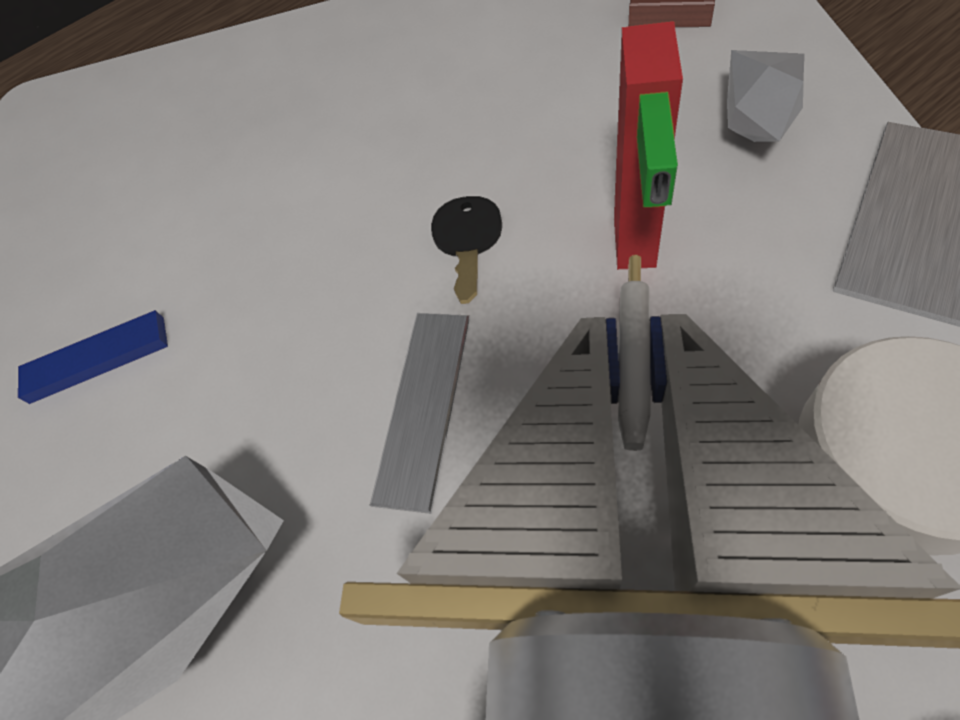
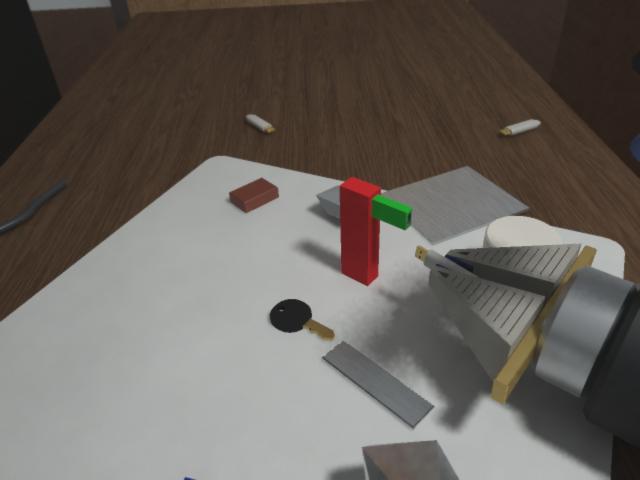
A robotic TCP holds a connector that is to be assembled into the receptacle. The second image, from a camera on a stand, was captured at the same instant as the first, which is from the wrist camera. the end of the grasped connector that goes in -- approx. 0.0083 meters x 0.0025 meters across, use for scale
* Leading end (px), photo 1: (634, 264)
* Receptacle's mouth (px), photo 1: (660, 188)
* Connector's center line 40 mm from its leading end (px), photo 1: (633, 437)
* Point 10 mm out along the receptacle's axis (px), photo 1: (664, 224)
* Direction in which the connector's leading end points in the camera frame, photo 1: [0.09, -0.92, 0.37]
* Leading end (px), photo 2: (416, 250)
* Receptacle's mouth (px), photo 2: (409, 219)
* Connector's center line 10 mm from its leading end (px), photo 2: (432, 259)
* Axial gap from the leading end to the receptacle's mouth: 8.8 mm
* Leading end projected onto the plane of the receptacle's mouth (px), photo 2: (402, 244)
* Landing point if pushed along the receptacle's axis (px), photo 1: (631, 233)
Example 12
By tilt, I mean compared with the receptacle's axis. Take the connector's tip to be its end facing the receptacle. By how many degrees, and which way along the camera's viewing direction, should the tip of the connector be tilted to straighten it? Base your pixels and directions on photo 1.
6° away from the camera
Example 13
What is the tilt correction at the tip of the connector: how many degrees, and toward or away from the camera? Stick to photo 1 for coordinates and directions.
6° away from the camera
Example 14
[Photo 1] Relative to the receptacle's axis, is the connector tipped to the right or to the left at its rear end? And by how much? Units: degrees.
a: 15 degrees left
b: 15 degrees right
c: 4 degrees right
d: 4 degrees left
d
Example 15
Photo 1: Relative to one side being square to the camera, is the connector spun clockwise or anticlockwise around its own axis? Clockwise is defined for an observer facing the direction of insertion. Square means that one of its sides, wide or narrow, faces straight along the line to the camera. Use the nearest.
Clockwise
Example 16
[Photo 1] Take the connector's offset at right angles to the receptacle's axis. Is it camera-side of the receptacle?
No.
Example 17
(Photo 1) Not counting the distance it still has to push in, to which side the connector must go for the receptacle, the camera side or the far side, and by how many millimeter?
To the camera side, 13.3 mm.
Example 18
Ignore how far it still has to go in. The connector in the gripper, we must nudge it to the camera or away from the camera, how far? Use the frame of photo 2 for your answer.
To the camera, 5.3 mm.
